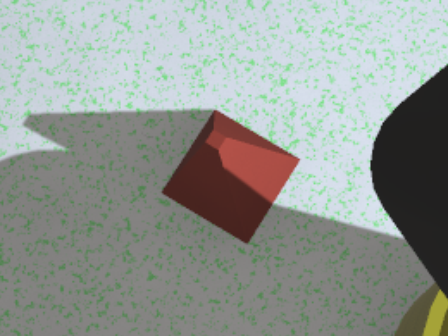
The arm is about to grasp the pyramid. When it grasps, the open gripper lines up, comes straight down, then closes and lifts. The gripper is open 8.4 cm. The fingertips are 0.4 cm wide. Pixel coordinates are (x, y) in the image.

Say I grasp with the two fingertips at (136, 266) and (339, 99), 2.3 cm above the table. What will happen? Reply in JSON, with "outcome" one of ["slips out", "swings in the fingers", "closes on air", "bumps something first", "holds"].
{"outcome": "slips out"}
